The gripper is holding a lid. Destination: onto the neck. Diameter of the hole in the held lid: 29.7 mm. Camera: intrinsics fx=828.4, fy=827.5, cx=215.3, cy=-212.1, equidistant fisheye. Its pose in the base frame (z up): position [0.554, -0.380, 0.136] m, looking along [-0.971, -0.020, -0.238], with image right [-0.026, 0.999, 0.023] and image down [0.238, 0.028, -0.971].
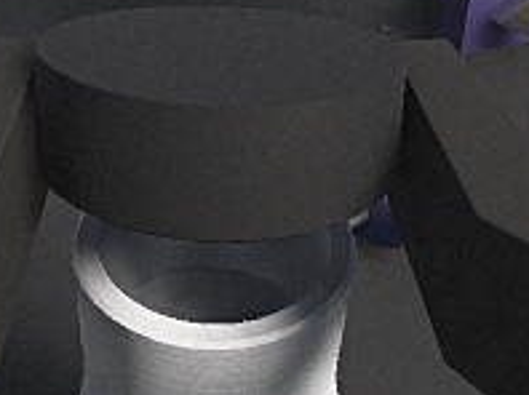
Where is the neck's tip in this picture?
[214, 237]

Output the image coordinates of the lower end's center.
[216, 160]

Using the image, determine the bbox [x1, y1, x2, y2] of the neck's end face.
[77, 155, 350, 340]

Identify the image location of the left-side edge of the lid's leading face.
[41, 148]

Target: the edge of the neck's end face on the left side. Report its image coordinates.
[78, 230]

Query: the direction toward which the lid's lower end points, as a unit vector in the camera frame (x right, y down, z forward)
[-0.03, 1.00, -0.04]

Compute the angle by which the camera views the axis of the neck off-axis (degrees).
45°

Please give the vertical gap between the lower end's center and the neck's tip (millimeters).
11 mm

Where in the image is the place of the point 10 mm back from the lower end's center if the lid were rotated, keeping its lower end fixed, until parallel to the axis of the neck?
[219, 75]

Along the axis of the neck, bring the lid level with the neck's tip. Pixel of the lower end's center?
[214, 237]

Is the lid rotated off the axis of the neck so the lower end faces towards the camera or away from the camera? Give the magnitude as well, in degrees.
towards, 16°

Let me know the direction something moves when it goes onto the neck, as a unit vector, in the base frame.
[0.00, 0.00, -1.00]

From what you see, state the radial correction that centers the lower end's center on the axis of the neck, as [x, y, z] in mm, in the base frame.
[0.1, 0.0, 0.0]

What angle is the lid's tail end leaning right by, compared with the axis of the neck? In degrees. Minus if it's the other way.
0

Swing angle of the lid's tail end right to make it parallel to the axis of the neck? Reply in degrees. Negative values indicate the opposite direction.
0
